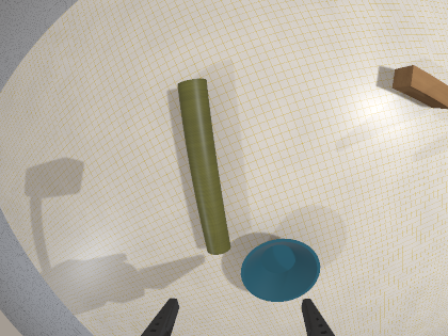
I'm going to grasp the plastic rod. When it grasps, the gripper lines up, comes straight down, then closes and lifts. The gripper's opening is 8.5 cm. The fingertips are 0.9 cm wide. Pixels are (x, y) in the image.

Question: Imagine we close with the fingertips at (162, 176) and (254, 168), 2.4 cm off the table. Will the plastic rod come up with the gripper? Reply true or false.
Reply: false
